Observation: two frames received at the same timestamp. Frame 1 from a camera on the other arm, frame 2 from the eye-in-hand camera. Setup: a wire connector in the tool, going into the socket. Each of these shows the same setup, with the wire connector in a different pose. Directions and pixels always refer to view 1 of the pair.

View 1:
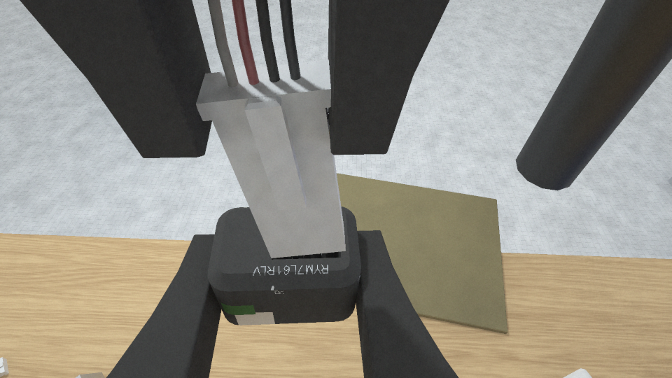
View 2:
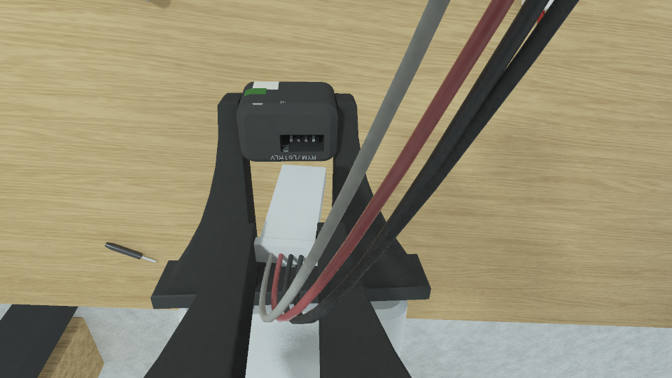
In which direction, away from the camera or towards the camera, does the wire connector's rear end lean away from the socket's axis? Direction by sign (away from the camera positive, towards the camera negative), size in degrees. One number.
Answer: 0
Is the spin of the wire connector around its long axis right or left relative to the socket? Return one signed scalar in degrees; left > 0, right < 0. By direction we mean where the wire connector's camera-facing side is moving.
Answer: 0
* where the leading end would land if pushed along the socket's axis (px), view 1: (309, 267)
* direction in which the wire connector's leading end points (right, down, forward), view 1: [0.09, 0.65, 0.75]

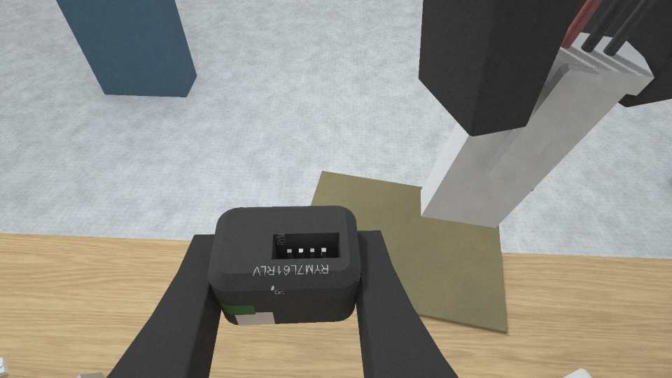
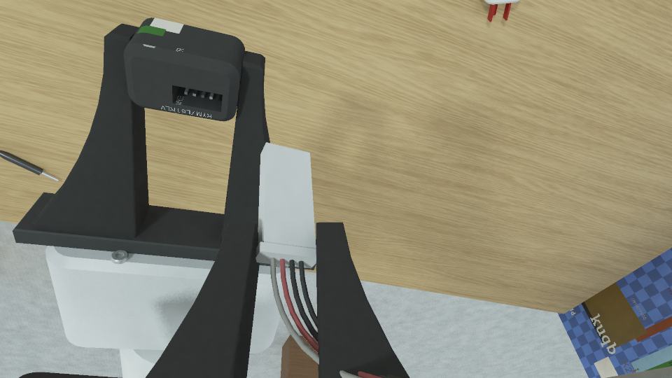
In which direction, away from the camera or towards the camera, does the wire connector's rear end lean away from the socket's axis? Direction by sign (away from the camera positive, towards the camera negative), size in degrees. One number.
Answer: -7
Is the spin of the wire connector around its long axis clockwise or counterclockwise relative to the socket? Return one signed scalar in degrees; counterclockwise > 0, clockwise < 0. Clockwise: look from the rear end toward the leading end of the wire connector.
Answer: -9
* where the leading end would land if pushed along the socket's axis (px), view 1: (437, 253)
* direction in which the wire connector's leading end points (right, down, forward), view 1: [-0.10, 0.55, 0.83]

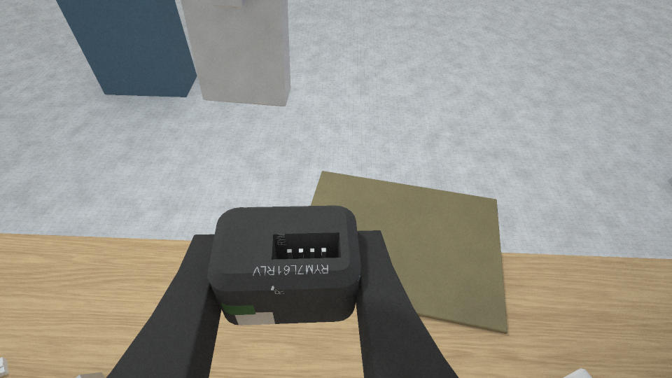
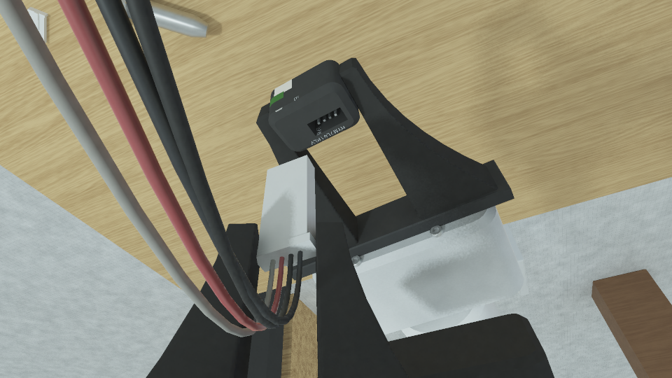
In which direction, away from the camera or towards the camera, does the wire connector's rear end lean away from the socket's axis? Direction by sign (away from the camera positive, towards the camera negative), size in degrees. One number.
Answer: 3
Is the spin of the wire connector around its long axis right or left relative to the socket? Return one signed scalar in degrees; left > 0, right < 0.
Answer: 7
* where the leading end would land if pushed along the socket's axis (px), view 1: (266, 208)
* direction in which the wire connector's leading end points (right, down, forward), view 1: [-0.05, 0.70, 0.71]

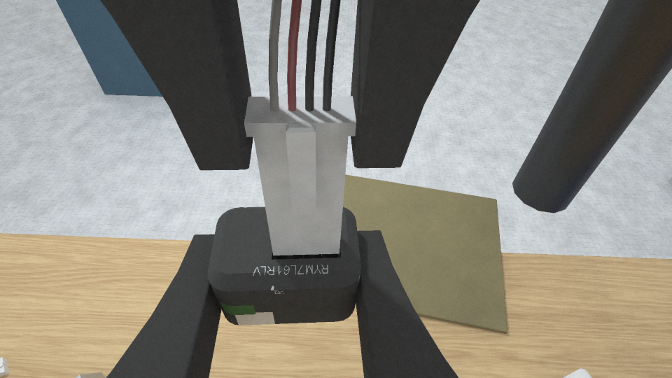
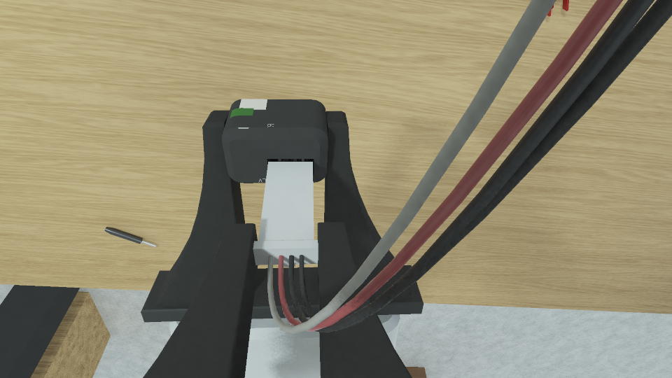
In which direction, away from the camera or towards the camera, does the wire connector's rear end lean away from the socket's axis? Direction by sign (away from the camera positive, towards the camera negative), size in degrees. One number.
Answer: 0
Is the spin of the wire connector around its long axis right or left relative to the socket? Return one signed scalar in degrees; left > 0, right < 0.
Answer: 0
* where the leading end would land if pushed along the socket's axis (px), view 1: (306, 245)
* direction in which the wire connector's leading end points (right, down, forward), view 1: [-0.03, 0.66, 0.75]
